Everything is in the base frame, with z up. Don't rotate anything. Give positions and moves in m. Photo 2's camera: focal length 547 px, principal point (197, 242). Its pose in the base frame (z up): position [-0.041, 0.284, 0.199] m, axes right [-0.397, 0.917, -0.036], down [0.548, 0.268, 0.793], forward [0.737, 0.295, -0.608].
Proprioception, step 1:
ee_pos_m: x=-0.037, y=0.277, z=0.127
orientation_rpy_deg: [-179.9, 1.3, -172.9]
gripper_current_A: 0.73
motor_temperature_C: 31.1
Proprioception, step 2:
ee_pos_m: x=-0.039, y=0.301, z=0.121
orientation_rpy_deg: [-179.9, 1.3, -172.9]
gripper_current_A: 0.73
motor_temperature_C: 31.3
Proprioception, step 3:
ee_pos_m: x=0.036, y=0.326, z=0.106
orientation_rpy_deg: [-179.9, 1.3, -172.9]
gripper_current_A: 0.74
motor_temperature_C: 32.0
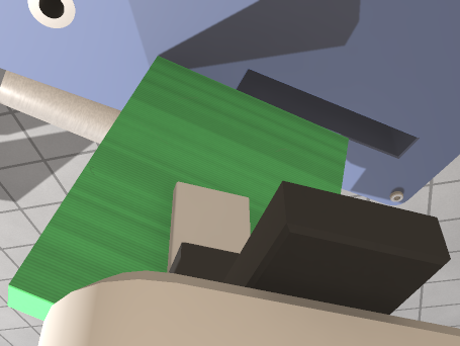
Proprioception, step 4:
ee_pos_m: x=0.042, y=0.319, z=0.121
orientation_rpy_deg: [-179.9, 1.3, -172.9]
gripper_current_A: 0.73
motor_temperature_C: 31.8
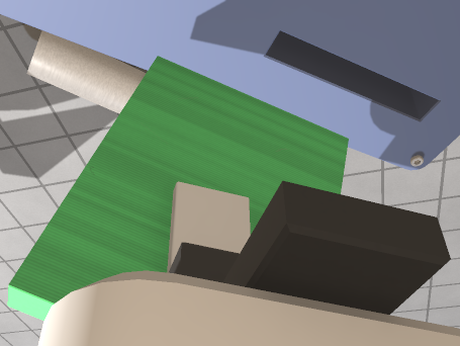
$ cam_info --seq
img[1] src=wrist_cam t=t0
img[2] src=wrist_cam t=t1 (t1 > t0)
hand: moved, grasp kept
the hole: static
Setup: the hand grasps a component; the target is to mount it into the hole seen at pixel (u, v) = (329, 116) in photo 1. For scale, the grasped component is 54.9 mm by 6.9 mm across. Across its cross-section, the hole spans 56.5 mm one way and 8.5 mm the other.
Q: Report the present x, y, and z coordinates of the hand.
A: x=0.042, y=0.319, z=0.121

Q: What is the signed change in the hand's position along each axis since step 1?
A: x=0.079, y=0.042, z=-0.006
